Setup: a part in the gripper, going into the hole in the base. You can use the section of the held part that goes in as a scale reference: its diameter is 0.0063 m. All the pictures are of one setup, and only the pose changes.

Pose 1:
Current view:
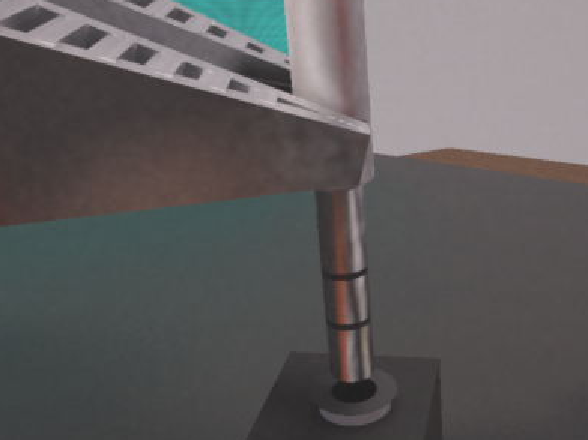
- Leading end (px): [353, 375]

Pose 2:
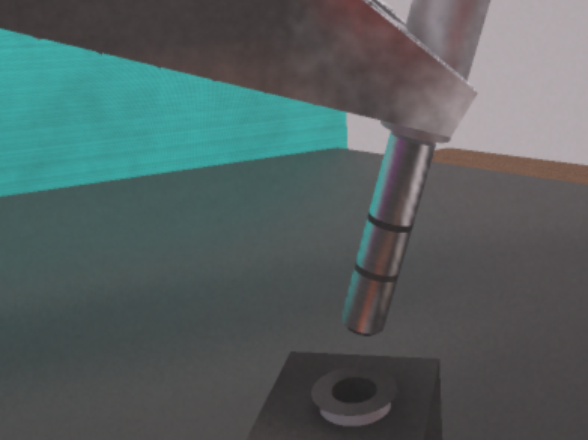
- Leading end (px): [360, 328]

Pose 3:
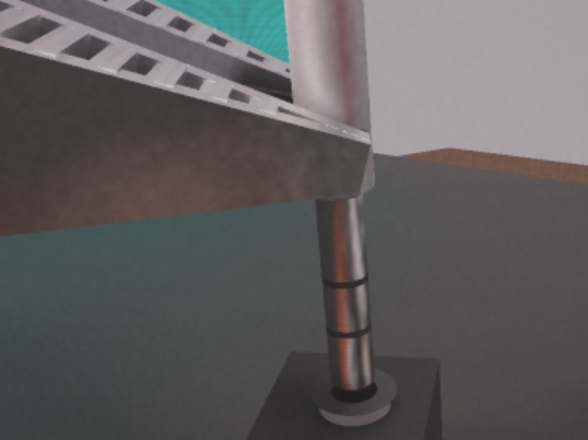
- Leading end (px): [353, 382]

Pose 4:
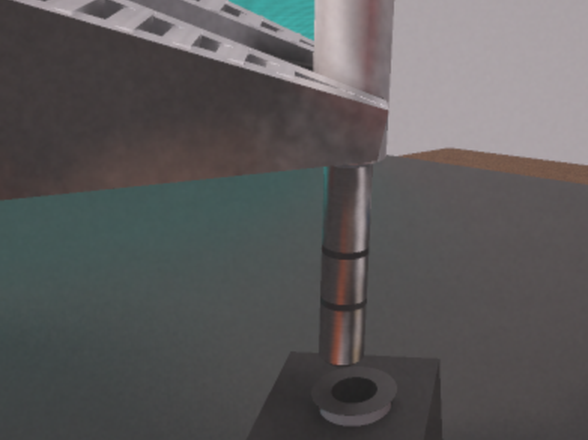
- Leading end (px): [341, 359]

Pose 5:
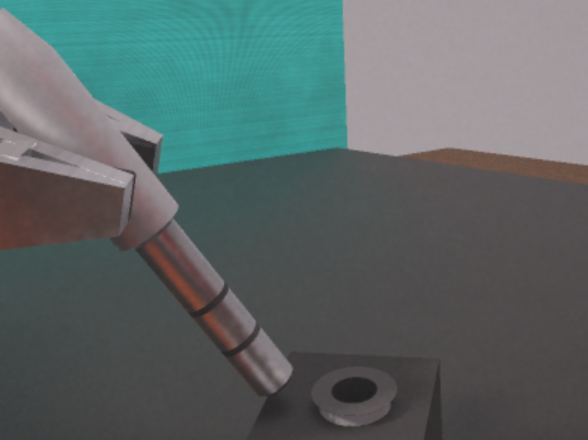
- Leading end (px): [277, 384]
